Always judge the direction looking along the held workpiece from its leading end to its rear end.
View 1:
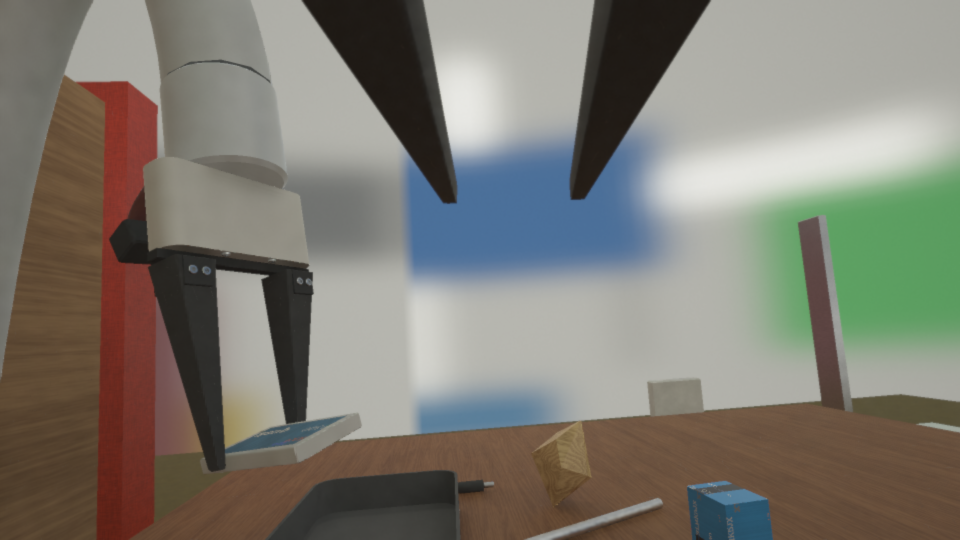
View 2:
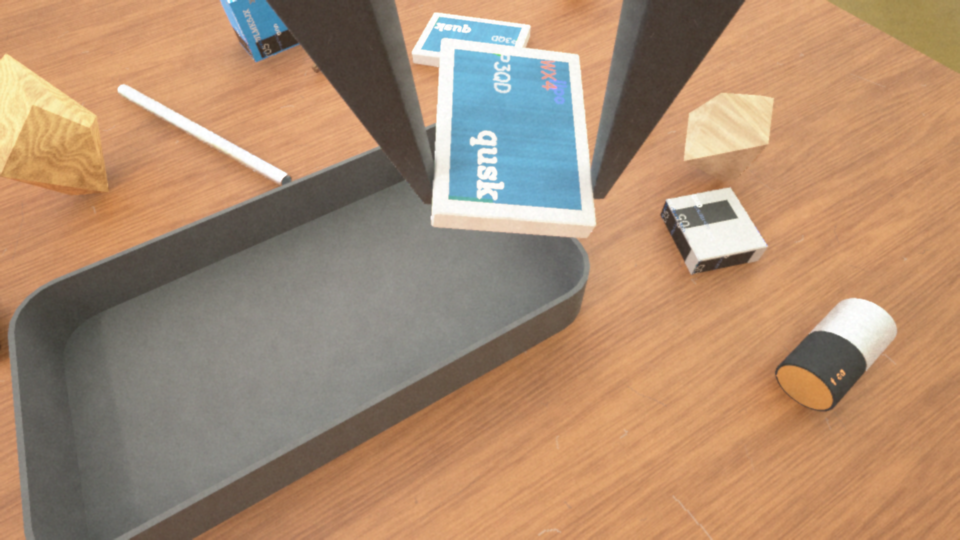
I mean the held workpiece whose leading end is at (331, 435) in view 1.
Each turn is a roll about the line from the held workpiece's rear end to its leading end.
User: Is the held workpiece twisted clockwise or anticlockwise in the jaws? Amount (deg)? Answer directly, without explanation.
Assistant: 12 deg anticlockwise
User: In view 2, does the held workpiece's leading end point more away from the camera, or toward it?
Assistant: Away
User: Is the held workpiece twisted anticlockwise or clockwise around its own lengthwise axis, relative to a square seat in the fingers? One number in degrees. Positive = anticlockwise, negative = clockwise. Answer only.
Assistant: +12
